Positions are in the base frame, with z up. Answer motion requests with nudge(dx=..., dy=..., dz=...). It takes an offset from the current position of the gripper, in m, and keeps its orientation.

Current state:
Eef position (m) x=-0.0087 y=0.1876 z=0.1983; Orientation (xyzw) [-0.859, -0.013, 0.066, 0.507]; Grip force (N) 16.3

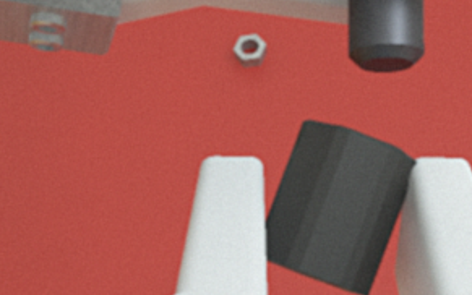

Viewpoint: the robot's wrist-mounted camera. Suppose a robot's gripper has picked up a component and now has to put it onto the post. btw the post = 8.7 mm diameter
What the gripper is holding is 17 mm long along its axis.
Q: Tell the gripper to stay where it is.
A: nudge(dx=0.0000, dy=0.0000, dz=0.0000)
